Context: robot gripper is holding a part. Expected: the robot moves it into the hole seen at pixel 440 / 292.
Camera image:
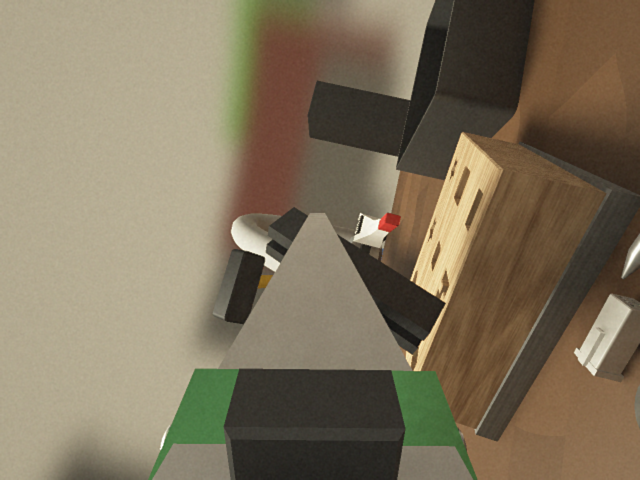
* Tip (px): x=429, y=329
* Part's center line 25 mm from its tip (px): x=371, y=291
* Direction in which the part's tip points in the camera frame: [0.81, 0.52, -0.28]
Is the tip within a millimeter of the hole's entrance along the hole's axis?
No
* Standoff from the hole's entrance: 6.7 mm
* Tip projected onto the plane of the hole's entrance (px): x=447, y=334
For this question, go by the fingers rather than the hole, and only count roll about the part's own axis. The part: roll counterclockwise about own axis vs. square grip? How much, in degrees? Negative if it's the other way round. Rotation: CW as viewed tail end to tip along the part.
-13
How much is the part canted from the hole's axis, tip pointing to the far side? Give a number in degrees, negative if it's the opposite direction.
-8
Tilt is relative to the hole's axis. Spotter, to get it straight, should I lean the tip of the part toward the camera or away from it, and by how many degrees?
Away from the camera, 8°
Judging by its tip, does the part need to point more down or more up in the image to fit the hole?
up
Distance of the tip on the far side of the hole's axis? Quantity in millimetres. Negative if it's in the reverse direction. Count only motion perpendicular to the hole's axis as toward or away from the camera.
-27.1
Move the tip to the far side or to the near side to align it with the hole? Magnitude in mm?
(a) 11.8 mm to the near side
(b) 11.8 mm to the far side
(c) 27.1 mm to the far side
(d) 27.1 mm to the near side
c
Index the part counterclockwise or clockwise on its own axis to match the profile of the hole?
Counterclockwise
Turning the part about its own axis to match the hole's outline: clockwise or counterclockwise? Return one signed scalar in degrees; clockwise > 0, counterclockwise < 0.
-19
